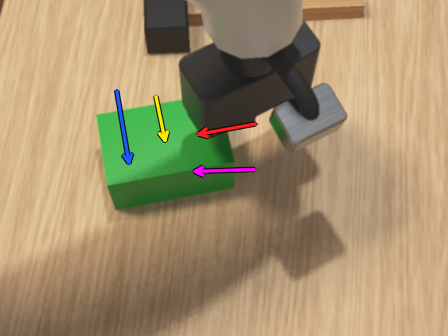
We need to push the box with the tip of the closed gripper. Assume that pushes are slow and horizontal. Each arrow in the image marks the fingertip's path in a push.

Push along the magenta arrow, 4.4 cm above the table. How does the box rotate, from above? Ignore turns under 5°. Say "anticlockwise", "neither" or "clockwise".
clockwise
